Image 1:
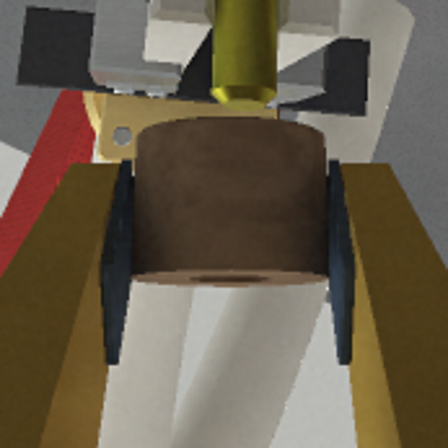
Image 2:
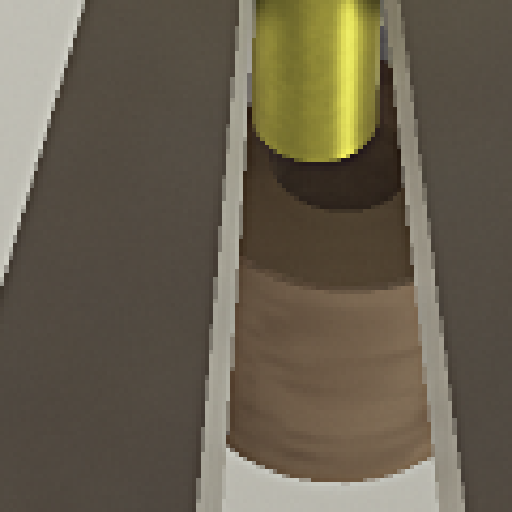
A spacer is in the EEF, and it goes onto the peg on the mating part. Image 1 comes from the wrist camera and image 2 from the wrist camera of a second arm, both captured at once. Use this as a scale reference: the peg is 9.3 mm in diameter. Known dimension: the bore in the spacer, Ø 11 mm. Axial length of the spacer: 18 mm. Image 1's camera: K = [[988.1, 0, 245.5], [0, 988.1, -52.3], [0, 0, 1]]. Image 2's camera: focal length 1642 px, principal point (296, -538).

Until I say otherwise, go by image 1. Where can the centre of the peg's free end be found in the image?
(244, 105)
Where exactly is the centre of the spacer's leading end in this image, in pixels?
(230, 137)
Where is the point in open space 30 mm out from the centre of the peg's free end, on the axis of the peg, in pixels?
(238, 333)
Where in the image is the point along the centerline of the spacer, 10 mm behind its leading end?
(230, 213)
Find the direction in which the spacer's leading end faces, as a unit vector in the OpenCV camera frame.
[0.00, -0.92, 0.39]
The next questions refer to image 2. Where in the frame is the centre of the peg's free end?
(314, 133)
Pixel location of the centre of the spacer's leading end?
(340, 158)
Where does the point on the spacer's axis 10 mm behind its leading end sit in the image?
(334, 260)
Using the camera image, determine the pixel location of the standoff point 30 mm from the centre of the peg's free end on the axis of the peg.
(308, 432)
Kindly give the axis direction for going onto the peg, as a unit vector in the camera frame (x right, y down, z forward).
[0.01, -0.94, -0.33]
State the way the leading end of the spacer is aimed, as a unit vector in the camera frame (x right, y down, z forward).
[0.04, -0.95, -0.32]
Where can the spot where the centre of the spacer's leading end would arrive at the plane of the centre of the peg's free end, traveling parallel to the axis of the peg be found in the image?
(341, 101)
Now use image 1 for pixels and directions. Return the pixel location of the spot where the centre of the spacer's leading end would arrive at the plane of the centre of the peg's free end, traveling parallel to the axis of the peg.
(232, 98)
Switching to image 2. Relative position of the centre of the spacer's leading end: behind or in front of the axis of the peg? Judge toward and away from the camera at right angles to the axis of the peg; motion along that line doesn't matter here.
Behind
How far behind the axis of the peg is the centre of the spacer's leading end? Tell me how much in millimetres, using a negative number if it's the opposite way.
3.5
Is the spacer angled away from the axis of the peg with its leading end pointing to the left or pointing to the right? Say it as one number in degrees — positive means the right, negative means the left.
1
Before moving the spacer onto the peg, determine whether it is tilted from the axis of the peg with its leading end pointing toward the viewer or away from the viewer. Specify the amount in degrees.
1° away
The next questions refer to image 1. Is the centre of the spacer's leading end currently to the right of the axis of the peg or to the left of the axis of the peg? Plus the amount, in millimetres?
1.7 mm left
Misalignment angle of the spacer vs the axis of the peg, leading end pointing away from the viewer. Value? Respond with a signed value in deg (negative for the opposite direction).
-1
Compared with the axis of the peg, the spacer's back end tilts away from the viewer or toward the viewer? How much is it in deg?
1° away
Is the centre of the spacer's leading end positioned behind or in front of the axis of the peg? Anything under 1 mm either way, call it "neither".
In front
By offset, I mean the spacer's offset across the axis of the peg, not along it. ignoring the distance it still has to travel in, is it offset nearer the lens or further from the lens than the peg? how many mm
nearer the lens, 3.7 mm
